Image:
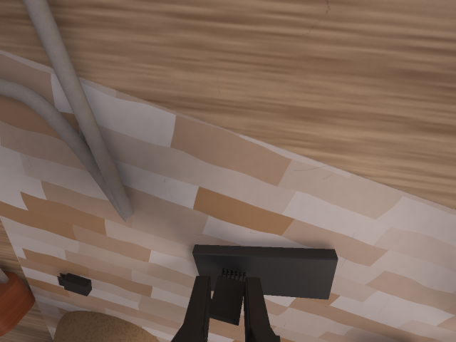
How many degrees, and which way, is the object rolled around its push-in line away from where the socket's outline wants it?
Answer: 7° clockwise.
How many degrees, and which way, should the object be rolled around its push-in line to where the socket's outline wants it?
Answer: 7° counterclockwise.
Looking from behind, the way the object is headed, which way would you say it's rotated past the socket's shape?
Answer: Clockwise.
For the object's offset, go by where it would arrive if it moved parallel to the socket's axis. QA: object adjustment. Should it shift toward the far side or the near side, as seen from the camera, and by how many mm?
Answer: Far side, 3 mm
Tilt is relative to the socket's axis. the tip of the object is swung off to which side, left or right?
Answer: right
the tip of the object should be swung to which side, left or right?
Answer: left
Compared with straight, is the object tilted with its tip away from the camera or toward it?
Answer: It's tilted with its tip toward the camera.
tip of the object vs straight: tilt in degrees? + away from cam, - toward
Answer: -4°
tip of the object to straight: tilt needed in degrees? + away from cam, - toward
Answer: +4°
